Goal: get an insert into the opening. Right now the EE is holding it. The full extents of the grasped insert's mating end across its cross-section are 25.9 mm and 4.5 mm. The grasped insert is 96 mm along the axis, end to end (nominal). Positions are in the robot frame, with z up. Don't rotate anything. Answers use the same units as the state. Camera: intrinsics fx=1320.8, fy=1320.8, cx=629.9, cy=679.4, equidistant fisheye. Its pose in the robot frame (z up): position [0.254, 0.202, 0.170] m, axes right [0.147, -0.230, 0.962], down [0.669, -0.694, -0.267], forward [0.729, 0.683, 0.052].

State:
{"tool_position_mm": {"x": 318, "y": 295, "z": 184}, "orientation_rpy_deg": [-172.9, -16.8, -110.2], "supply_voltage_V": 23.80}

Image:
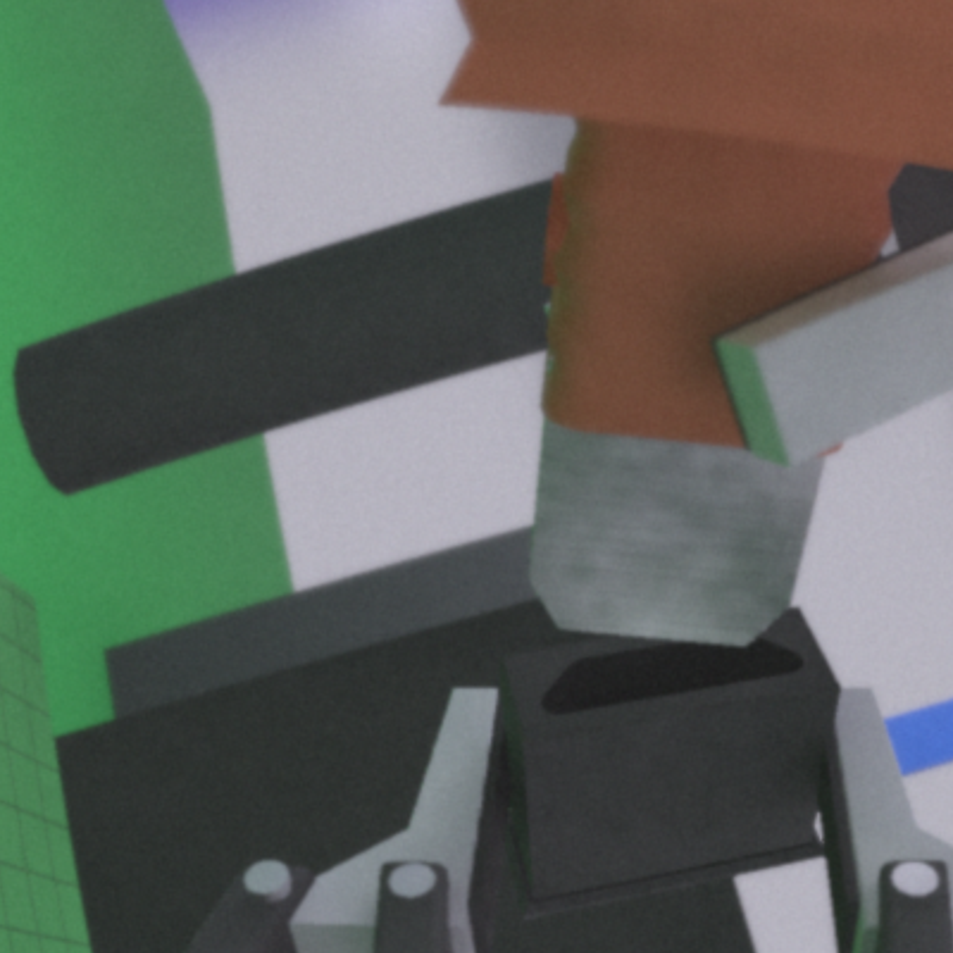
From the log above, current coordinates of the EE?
{"x": 318, "y": 295, "z": 184}
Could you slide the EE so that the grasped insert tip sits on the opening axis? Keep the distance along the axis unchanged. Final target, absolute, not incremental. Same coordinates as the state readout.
{"x": 318, "y": 298, "z": 187}
